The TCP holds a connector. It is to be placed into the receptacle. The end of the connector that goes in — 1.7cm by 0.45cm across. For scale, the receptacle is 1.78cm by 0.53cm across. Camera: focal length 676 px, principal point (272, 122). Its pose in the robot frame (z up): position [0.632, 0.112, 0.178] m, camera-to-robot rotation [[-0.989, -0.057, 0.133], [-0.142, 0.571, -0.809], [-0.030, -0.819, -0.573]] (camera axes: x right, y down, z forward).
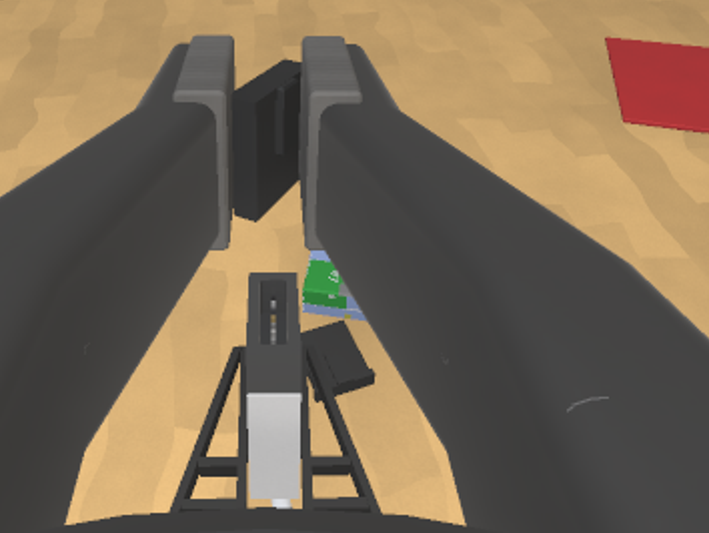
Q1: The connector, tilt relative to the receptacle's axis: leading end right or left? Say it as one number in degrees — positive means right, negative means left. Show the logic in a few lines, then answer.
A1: Leading end at (270, 195)
20 mm back along its center line: (270, 86)
If it were straight, that would be at (269, 87)
The difference has a component of 1.8 px right
At about 6.36 px/mm, that's 1.8 / 6.36 = 0.3 mm
Its tail end leans asin(0.3 / 20) = 1° that way, so its leading end points left
Final answer: -1
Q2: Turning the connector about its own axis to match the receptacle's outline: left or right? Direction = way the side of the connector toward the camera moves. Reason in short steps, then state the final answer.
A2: Across its leading end, its midline runs from (258, 192) to (281, 199)
Matched to the receptacle, that would run from (256, 195) to (283, 195)
So it's rolled about 29° left
Final answer: right
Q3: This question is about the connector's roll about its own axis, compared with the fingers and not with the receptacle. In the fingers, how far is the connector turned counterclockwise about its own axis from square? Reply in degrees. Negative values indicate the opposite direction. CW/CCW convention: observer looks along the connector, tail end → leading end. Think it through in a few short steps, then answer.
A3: Across its leading end, its midline runs from (258, 192) to (281, 199)
Square in the fingers, that would run from (256, 195) to (283, 195)
So it's rolled about 29° clockwise
Final answer: -29
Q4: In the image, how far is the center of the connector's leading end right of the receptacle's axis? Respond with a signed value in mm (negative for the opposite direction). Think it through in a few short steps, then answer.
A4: Leading end at (270, 195), receptacle at (273, 310)
Gap along the axis ≈ 26.4 mm
Pushed straight in, it lands at (271, 316)
Its miss has a component of 2.1 px left
Scale that way ≈ 5.31 px/mm
Offset = 2.1 / 5.31 = 0.4 mm
Final answer: -0.4
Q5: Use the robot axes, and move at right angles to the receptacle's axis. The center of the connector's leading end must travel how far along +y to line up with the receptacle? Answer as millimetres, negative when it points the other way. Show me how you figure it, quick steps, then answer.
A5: Move right ≈ 0.4 mm, along [-0.99, -0.15, -0.02]
Move farther from the camera ≈ 1.7 mm, along [0.15, -0.98, -0.16]
y: 0.4 × -0.15 + 1.7 × -0.98 = -1.7 mm
Final answer: -1.7
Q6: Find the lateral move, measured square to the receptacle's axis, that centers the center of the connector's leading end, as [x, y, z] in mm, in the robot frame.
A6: [-0.1, -1.7, -0.3]
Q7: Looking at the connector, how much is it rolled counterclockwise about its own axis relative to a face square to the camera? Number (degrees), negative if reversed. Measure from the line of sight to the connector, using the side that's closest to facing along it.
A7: -29
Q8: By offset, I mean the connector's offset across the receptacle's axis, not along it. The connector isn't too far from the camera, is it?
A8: No, it isn't.
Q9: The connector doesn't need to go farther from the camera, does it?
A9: Yes, it does.
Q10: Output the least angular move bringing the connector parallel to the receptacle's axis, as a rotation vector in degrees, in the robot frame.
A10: [-1, 1, 0]
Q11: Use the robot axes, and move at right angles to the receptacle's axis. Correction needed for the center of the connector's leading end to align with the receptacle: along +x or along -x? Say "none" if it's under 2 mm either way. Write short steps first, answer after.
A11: Move right ≈ 0.4 mm, along [-0.99, -0.15, -0.02]
Move farther from the camera ≈ 1.7 mm, along [0.15, -0.98, -0.16]
x: 0.4 × -0.99 + 1.7 × 0.15 = -0.1 mm
Final answer: none
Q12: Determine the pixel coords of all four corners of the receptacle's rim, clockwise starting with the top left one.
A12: (259, 280), (286, 279), (288, 344), (258, 344)
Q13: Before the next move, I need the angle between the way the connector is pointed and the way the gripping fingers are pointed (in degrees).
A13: 90
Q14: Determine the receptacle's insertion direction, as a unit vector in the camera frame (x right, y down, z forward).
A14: [0.01, 0.90, 0.43]
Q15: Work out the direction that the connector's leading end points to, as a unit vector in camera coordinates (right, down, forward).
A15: [-0.01, 0.90, 0.43]
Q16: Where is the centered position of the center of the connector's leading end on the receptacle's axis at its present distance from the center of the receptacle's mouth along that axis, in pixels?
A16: (272, 190)
